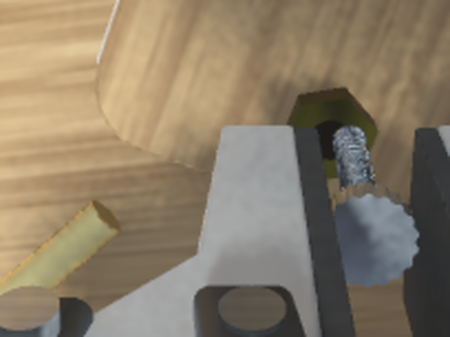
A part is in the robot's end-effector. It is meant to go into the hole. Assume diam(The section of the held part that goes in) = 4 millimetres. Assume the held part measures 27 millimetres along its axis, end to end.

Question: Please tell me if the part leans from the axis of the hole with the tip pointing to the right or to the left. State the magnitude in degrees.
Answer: right, 1°
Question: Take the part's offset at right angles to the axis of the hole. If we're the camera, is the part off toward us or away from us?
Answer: toward us
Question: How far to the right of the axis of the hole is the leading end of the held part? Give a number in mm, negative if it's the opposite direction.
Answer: 2.3
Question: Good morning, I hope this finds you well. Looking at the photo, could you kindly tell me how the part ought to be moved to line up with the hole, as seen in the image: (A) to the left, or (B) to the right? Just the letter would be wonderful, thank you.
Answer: A
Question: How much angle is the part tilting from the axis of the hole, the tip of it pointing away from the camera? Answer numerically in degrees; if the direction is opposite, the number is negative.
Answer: 3
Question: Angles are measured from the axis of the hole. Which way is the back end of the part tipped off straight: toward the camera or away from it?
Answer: The back end is tipped toward the camera.
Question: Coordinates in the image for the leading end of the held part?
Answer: [349, 139]
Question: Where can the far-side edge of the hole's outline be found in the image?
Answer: [334, 159]
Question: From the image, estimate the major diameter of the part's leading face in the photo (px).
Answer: 32 px
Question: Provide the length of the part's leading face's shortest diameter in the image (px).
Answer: 29 px
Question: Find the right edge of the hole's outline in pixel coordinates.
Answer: [351, 136]
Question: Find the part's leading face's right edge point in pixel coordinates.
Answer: [365, 136]
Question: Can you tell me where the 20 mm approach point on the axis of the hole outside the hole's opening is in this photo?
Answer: [345, 215]
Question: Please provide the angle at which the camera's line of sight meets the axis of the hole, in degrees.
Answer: 24°
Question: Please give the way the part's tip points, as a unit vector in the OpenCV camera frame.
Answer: [0.06, -0.20, 0.98]
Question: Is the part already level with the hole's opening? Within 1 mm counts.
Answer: no
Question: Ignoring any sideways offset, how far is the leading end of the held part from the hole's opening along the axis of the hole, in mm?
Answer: 4.3 mm
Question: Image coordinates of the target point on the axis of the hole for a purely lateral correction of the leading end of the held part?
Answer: [333, 154]
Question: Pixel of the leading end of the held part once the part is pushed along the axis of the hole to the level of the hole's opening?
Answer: [346, 126]
